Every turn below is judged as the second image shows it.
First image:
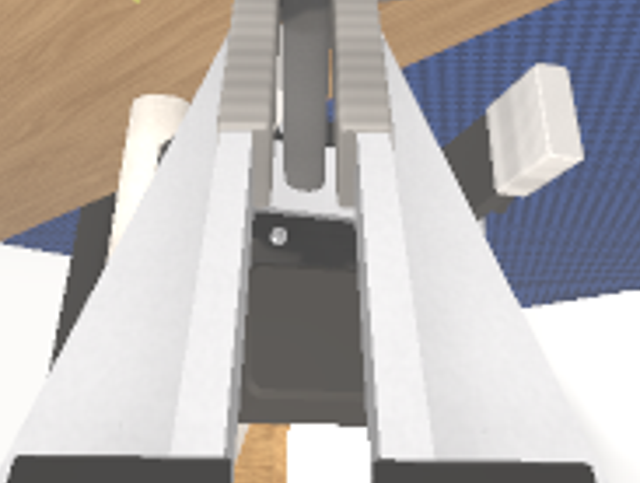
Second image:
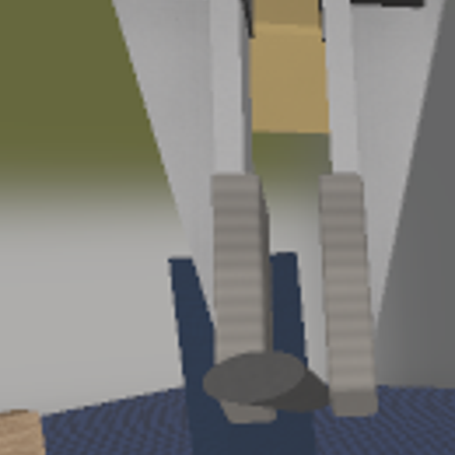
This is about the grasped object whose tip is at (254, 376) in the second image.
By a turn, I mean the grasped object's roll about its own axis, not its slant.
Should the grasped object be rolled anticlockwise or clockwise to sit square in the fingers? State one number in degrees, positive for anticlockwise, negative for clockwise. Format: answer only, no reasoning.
-8.0

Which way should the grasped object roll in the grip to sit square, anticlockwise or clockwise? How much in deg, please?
Clockwise, 8.0°

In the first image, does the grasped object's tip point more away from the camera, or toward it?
Away
